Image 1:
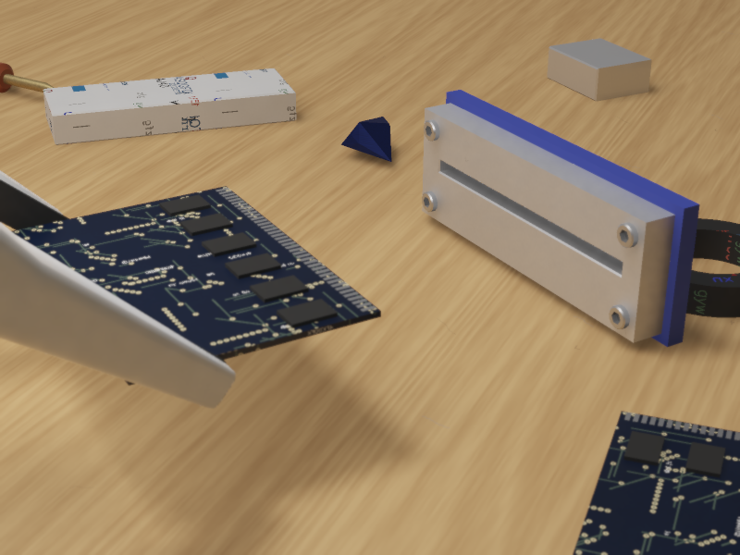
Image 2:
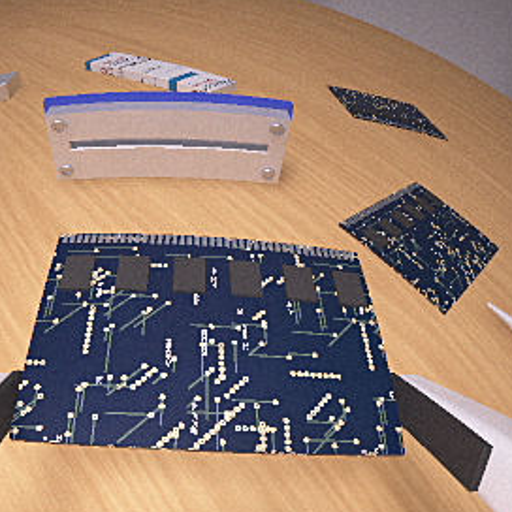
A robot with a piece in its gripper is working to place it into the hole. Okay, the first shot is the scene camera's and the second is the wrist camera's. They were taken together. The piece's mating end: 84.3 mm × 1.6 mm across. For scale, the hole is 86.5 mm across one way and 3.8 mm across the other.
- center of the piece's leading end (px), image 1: [296, 245]
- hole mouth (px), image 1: [522, 213]
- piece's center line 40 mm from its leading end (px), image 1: [146, 280]
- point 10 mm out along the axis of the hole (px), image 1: [494, 220]
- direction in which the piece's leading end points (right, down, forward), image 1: [0.87, -0.22, 0.45]
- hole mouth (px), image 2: [169, 142]
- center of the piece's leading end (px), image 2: [212, 238]
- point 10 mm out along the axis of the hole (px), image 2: [169, 153]
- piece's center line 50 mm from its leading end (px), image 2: [216, 403]
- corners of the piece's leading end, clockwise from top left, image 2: [67, 233], [350, 251], [348, 255], [67, 237]
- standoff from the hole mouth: 8.10 cm
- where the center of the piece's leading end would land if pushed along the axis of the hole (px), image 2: [200, 116]
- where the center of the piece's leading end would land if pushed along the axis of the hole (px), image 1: [552, 183]
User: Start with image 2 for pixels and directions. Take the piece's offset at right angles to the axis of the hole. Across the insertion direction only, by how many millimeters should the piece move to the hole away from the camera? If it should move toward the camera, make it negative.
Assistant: +13.0 mm
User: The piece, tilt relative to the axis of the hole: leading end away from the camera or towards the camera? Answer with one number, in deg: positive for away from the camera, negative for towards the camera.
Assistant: 0
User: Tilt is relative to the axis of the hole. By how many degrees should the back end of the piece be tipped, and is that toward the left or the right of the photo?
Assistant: 2°, toward the right.
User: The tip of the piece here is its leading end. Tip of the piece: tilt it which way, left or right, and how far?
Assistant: 2° to the left
